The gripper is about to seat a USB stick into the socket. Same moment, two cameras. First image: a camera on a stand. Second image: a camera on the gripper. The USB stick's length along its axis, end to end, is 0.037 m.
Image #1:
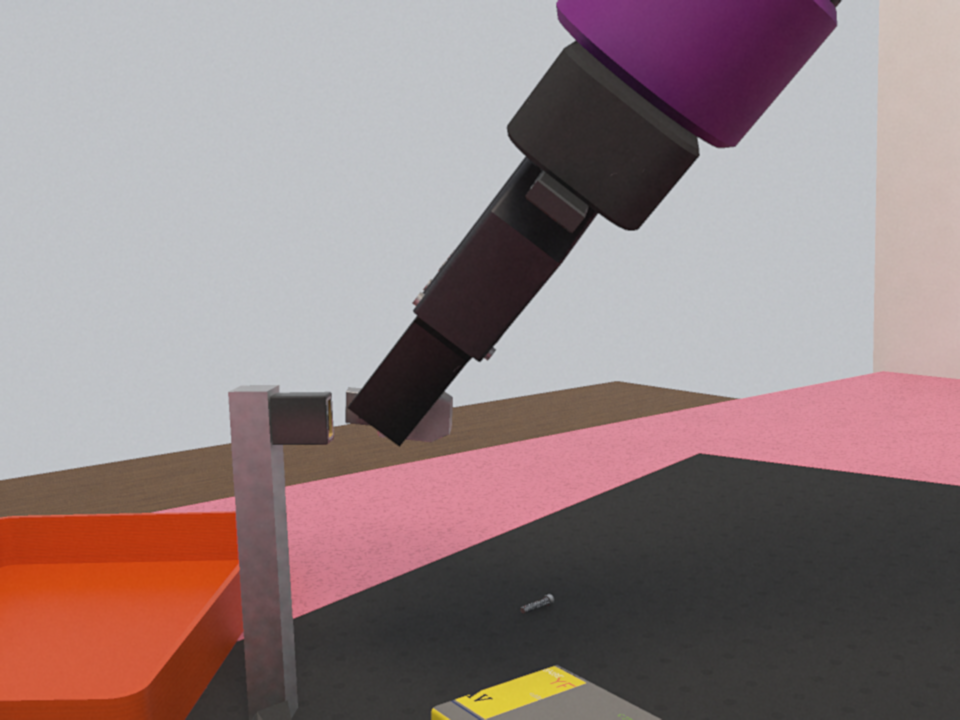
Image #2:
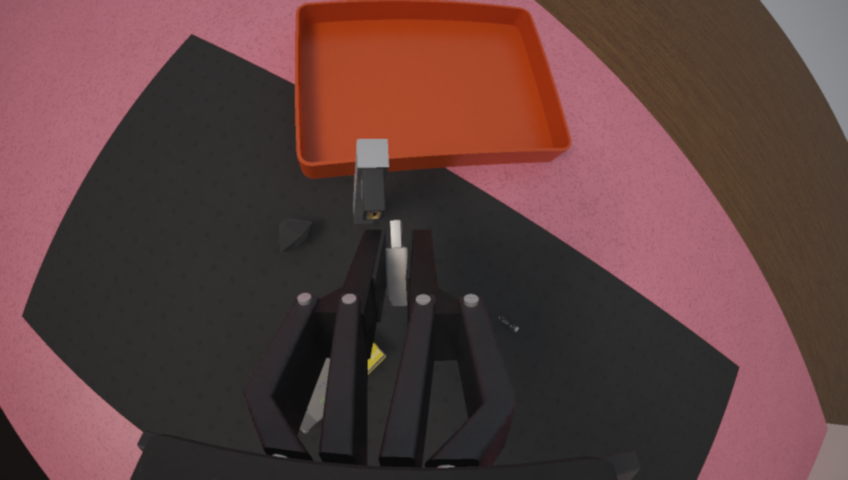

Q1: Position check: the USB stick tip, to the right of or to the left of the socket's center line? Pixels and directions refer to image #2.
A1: right

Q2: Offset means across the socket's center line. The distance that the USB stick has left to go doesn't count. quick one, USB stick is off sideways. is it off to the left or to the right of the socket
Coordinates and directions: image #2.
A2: to the right

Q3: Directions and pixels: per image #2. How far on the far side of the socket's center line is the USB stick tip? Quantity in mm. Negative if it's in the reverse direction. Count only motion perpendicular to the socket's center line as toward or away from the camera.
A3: -1.6

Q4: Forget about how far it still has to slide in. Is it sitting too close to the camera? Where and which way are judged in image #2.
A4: Yes

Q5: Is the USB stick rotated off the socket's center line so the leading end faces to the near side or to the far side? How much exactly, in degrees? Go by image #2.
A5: near side, 7°

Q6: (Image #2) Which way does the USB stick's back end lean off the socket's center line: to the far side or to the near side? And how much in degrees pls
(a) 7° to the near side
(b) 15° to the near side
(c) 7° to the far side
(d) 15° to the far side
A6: c

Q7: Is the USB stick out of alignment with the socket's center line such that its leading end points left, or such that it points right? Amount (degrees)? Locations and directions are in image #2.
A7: right, 1°

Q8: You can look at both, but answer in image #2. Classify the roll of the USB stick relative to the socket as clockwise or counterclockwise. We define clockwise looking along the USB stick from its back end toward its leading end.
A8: counterclockwise

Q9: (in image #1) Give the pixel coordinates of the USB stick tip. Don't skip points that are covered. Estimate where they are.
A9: (346, 405)

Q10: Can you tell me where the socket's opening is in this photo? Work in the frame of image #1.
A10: (329, 417)

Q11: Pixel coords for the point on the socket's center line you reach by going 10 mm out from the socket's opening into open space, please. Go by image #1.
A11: (358, 417)

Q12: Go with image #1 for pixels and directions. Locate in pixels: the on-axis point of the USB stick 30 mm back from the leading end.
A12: (431, 413)

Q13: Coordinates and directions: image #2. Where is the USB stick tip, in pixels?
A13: (396, 221)

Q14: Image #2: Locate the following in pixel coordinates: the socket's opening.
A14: (373, 215)

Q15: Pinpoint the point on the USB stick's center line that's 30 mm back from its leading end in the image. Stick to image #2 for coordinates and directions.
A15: (399, 289)

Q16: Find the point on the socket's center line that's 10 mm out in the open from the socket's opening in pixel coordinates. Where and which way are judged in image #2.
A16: (374, 237)

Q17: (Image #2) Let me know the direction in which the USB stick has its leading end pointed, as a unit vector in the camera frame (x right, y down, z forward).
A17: [-0.05, -1.00, 0.05]

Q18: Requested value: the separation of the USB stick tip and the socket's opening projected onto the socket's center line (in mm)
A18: 3.6 mm

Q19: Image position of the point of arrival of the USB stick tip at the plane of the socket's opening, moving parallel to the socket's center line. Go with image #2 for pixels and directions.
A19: (395, 213)

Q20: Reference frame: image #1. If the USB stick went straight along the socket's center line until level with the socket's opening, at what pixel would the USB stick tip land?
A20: (336, 405)
